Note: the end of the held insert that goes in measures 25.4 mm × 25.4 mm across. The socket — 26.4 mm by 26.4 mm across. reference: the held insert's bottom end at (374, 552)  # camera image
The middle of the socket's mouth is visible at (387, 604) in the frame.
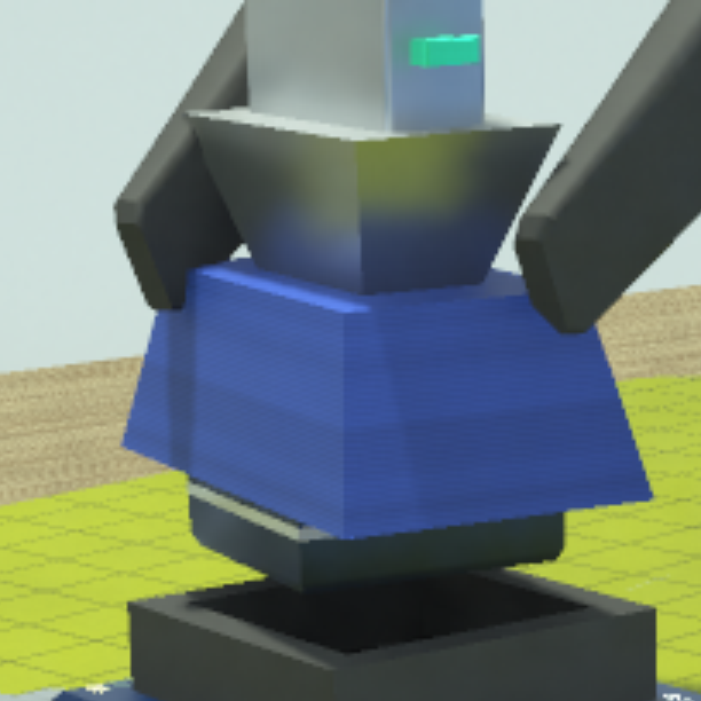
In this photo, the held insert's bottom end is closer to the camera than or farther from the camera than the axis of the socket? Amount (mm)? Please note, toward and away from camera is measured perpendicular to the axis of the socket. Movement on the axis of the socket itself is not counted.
farther, 1.6 mm
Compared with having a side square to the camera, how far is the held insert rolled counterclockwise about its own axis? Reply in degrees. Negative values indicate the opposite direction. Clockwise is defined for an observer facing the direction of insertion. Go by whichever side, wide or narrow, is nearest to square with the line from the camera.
24.5
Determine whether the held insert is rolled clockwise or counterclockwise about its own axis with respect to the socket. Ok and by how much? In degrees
clockwise, 9.3 degrees
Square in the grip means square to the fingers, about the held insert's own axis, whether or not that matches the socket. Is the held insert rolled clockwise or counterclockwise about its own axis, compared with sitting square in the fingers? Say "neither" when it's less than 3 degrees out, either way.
clockwise
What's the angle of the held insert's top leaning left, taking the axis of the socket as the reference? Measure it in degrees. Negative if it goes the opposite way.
0.0
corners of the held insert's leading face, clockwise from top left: (200, 545), (436, 515), (555, 560), (305, 594)
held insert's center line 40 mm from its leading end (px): (361, 92)
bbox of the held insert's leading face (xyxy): [200, 515, 555, 594]
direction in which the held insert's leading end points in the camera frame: [0.04, 0.94, 0.35]
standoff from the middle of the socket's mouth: 4.4 mm
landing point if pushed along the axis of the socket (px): (375, 601)
